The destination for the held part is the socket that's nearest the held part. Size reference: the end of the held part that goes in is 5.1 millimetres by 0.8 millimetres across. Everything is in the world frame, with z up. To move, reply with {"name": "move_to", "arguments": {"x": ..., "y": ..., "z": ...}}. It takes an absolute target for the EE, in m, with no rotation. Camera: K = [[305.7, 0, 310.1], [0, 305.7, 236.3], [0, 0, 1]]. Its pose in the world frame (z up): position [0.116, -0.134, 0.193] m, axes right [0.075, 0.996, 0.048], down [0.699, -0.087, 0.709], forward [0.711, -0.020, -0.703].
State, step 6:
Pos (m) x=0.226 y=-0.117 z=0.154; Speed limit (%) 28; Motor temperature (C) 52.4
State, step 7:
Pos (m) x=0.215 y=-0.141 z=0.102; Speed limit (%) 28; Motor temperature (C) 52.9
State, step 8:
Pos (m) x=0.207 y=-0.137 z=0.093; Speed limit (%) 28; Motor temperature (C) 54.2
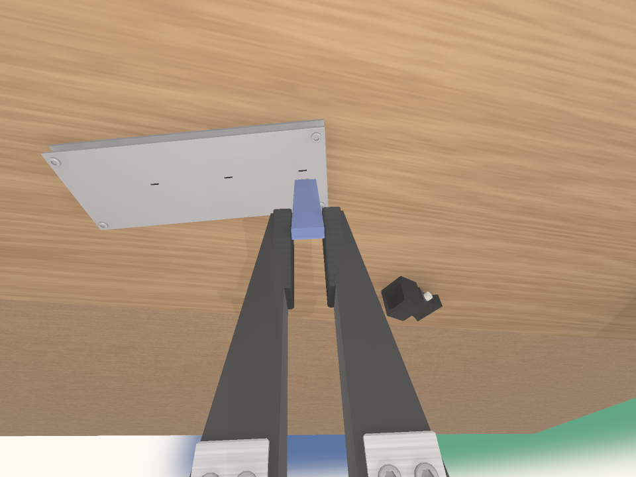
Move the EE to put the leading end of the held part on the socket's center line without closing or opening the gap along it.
{"name": "move_to", "arguments": {"x": 0.207, "y": -0.138, "z": 0.093}}
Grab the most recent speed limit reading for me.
28%
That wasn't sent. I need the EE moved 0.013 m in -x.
{"name": "move_to", "arguments": {"x": 0.194, "y": -0.137, "z": 0.093}}
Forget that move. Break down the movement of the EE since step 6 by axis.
x=-0.019 y=-0.020 z=-0.061
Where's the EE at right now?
x=0.207 y=-0.137 z=0.093
